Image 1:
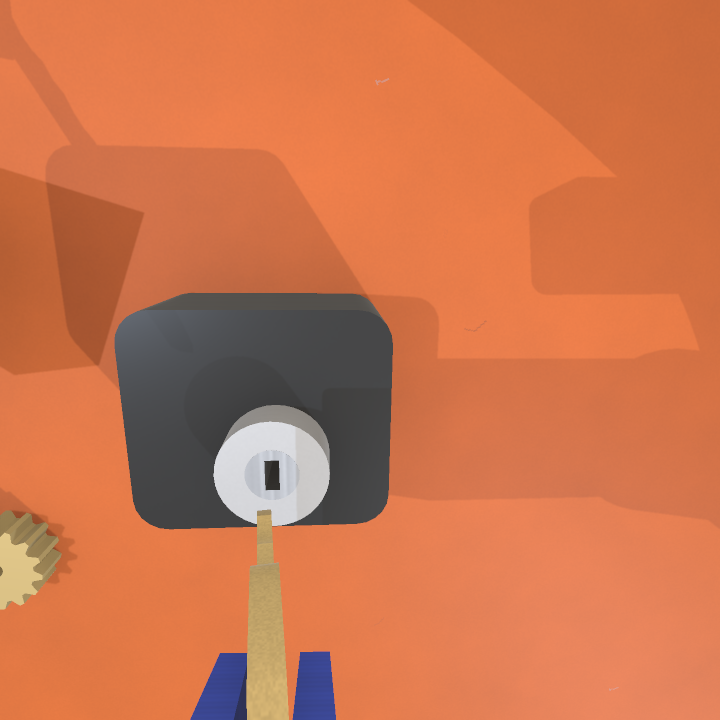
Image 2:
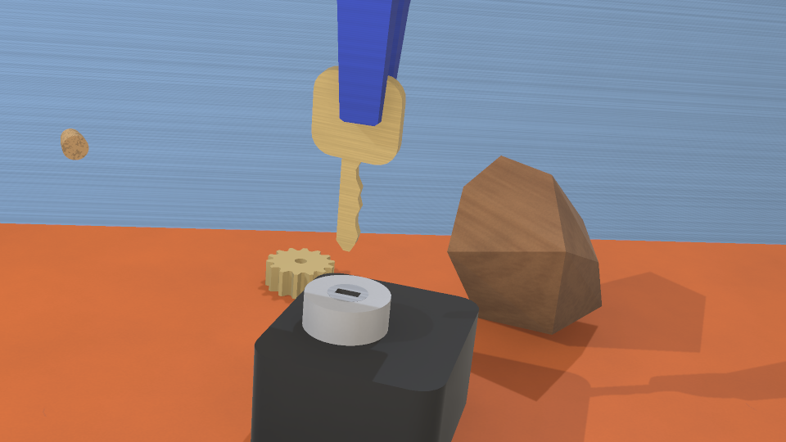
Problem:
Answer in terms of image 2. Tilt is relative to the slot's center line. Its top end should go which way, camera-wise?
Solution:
Away from the camera.

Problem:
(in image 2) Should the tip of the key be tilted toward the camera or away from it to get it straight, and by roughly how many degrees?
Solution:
Toward the camera, 8°

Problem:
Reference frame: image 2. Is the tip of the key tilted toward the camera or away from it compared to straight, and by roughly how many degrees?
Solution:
Away from the camera, 8°

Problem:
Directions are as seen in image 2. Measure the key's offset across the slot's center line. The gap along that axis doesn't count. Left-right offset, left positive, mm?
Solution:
1.1 mm

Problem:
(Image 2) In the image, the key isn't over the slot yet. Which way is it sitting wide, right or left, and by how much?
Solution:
Left, 1.1 mm

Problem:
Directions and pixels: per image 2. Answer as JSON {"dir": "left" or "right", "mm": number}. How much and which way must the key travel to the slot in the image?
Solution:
{"dir": "right", "mm": 1.1}
